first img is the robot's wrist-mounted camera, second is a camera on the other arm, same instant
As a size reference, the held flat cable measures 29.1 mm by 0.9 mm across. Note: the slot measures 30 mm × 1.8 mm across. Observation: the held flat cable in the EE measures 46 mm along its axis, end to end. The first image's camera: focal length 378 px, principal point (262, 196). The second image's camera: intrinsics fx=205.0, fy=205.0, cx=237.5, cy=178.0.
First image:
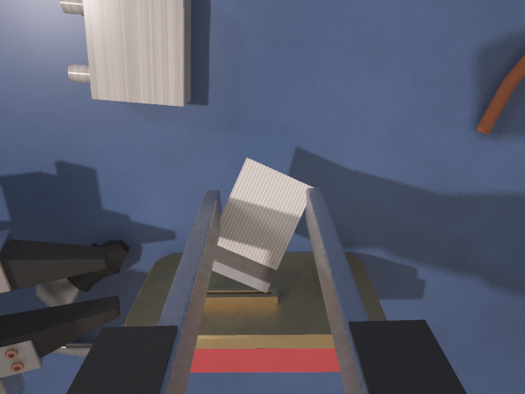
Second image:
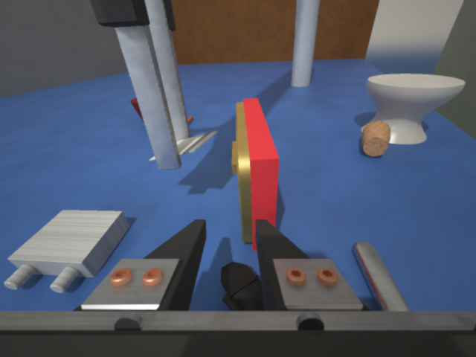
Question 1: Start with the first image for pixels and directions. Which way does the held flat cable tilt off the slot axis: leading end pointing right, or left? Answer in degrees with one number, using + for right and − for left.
-27
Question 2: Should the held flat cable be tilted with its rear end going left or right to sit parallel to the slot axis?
Left
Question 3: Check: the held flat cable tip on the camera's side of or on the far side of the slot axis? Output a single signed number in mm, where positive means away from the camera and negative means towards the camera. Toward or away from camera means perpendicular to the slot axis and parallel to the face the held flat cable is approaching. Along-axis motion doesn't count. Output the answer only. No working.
-12.9
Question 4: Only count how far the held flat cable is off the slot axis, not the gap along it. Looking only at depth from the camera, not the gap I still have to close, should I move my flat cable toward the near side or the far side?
Toward the far side.
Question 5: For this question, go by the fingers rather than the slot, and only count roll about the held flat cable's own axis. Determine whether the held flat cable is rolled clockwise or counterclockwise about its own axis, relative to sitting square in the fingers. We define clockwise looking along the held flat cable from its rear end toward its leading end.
Counterclockwise
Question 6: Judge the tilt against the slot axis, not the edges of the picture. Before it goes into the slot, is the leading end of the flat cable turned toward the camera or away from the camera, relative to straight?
toward
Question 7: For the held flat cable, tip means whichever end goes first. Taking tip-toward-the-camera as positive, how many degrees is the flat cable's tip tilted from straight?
18 degrees
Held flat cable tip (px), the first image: (233, 278)
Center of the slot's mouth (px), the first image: (238, 292)
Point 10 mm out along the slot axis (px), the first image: (237, 273)
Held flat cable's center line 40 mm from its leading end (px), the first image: (274, 187)
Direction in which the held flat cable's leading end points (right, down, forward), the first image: [-0.41, 0.91, 0.05]
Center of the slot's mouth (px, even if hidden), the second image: (232, 156)
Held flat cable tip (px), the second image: (206, 140)
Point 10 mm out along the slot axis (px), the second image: (218, 156)
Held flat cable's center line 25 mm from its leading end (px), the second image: (180, 146)
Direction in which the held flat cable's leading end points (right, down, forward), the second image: [0.83, -0.07, -0.55]
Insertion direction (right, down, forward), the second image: [1.00, -0.05, -0.03]
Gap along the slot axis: 16.4 mm
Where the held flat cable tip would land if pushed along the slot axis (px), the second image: (230, 138)
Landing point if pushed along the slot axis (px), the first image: (235, 312)
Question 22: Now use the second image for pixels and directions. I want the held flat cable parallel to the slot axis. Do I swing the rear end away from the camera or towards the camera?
Towards
